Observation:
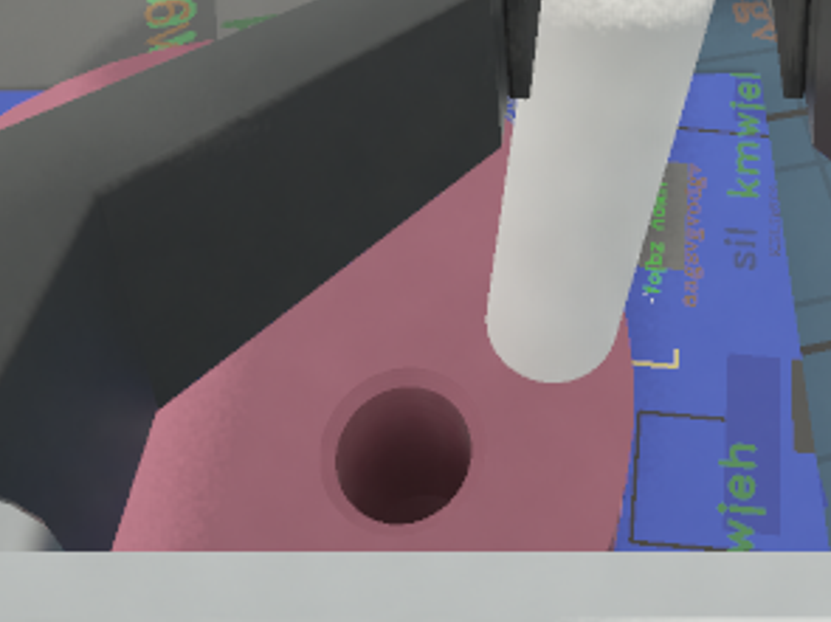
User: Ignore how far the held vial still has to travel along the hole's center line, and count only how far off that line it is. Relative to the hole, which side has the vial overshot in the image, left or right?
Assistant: Right
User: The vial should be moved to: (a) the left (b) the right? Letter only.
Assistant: a
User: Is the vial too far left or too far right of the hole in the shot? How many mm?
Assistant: Right, 16.9 mm
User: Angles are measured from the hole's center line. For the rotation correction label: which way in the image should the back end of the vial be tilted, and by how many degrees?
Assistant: Left, 5°
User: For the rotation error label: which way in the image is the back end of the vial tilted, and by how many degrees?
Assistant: Right, 5°
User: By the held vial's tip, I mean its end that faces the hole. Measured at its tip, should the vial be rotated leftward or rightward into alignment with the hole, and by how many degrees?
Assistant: Rightward, 5°
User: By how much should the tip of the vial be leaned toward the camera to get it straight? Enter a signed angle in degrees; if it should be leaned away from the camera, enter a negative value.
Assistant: -2°
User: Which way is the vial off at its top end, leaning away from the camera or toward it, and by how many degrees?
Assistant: Away from the camera, 2°
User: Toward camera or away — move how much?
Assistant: 6.7 mm toward the camera.
